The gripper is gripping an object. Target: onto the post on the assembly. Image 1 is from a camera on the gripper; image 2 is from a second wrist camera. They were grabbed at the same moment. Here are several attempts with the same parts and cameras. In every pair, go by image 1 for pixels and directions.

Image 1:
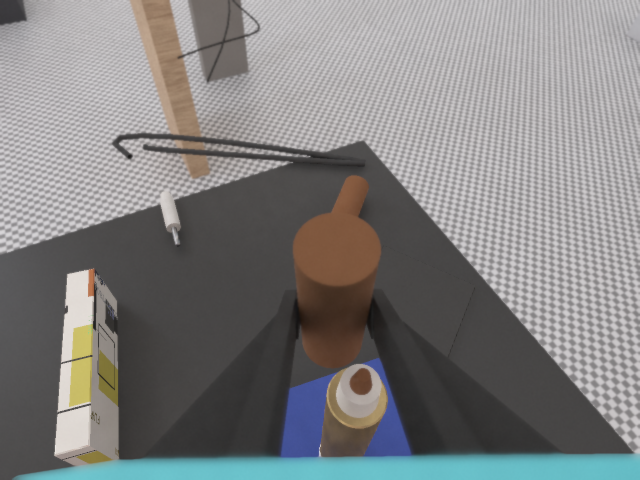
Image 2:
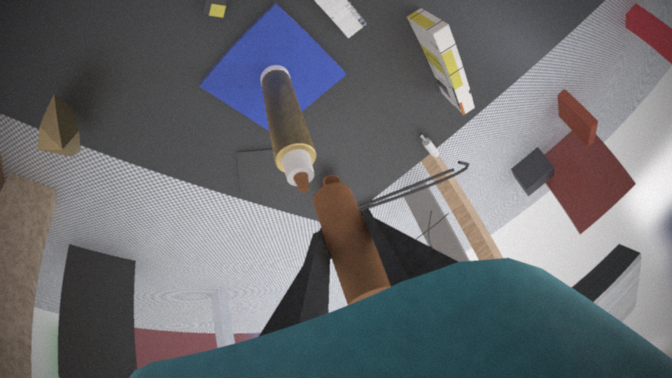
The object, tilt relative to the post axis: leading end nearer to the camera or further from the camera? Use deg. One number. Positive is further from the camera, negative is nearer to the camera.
4

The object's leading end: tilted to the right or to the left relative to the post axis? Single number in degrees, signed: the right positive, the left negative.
1
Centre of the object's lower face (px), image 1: (332, 338)

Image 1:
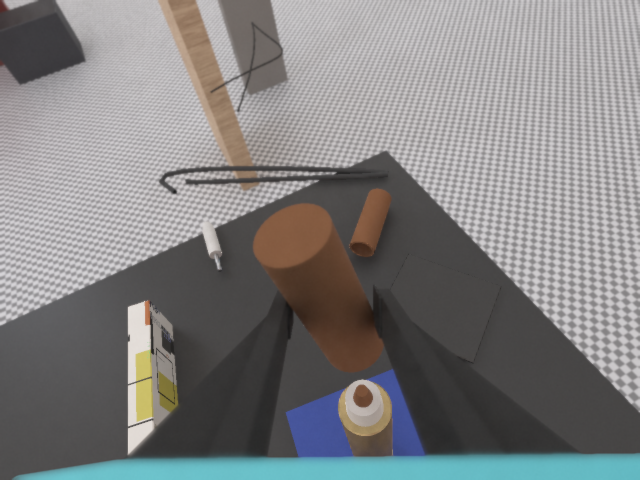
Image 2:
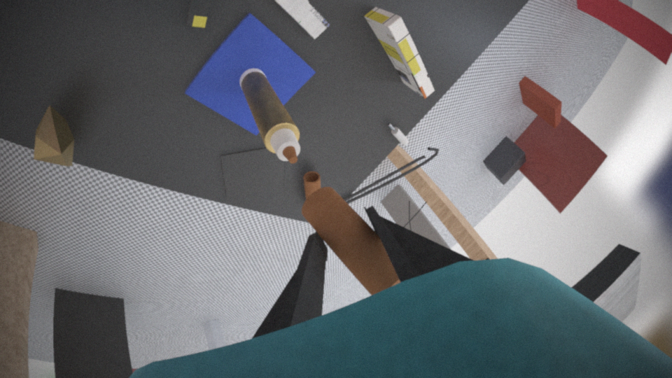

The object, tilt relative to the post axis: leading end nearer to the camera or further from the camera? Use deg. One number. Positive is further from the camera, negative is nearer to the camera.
-6

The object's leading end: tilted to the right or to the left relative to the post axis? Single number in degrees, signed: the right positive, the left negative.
10
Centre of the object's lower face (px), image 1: (354, 343)

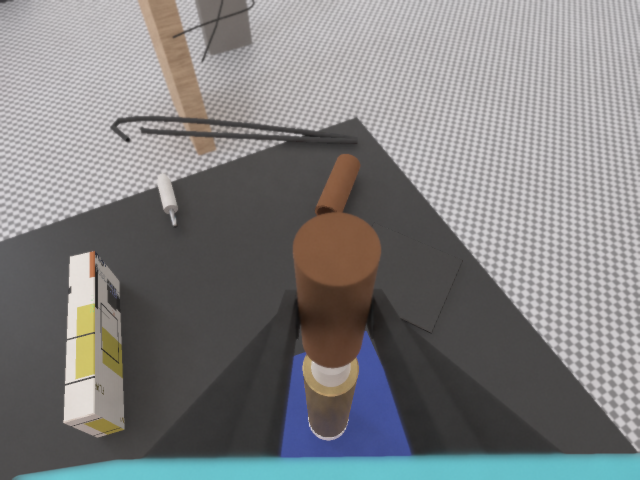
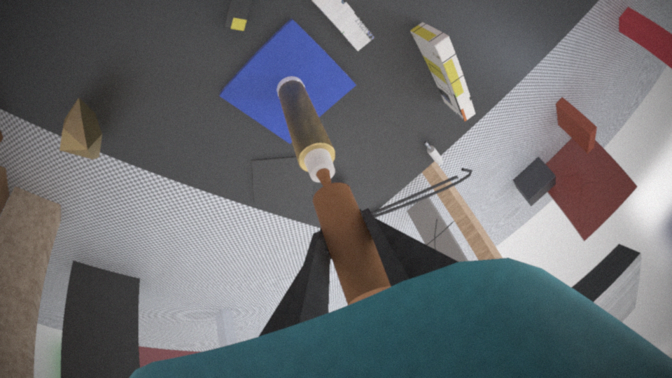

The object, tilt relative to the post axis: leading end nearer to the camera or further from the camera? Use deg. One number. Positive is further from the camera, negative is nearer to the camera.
0

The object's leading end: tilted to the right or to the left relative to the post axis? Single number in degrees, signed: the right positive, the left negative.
0
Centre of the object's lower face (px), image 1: (332, 338)

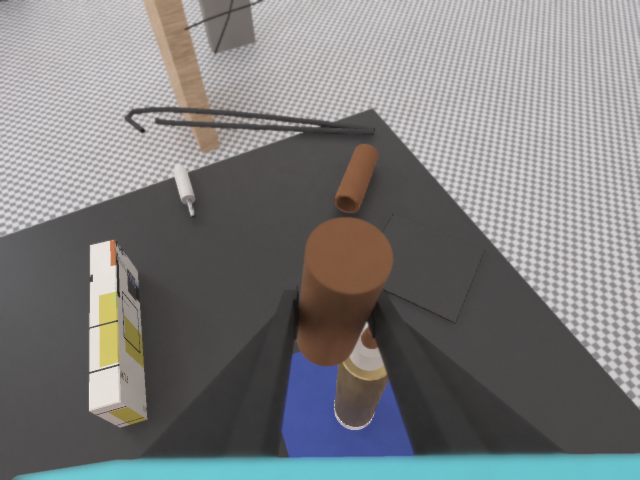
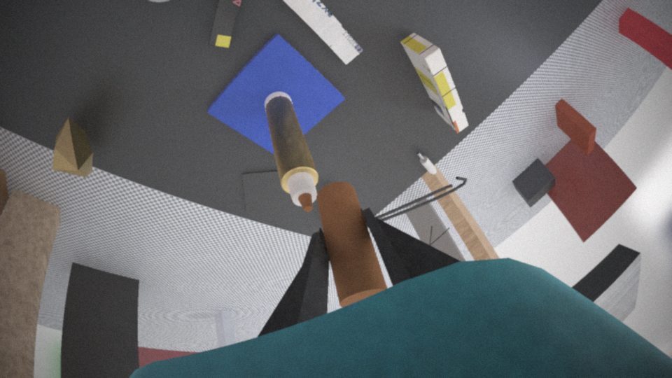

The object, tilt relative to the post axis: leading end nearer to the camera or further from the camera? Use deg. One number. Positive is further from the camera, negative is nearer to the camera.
1

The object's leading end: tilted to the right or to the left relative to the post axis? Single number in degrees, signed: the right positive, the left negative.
-5
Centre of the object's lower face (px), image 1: (326, 336)

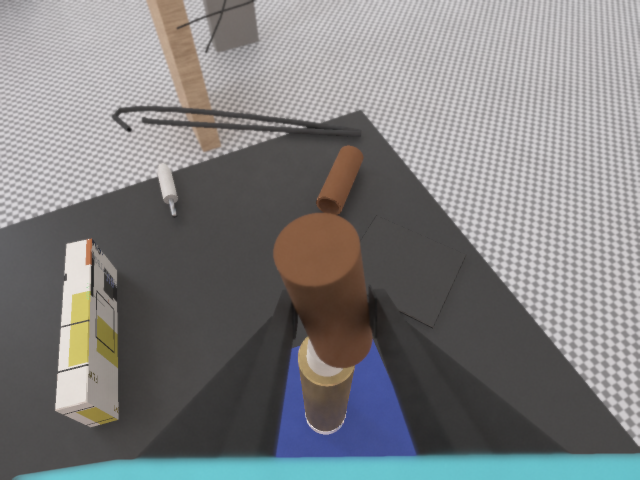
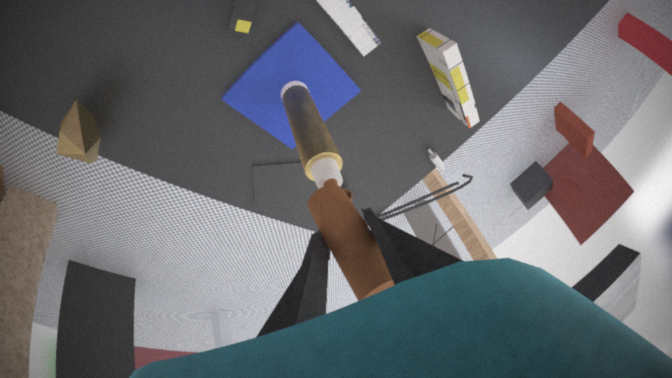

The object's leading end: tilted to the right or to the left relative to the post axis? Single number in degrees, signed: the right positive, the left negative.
8
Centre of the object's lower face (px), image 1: (342, 338)

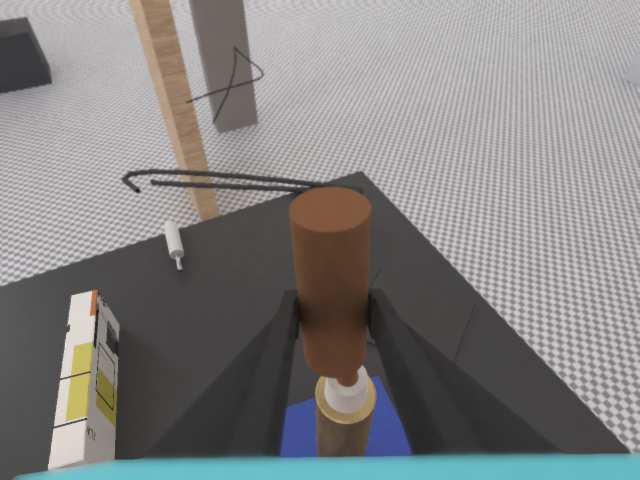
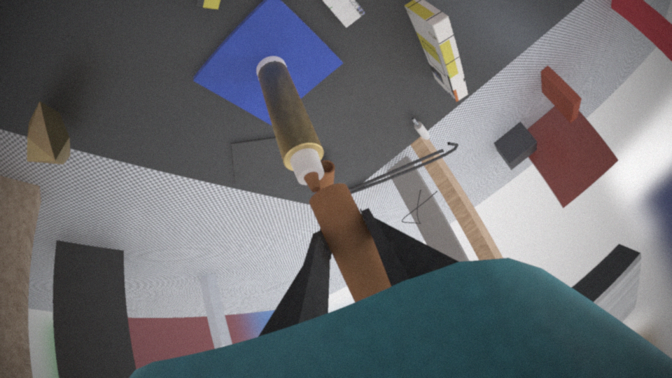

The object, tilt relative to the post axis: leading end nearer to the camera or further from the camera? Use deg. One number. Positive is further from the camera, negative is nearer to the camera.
-8

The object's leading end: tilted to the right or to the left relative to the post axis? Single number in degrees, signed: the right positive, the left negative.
3
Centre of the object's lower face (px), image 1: (335, 352)
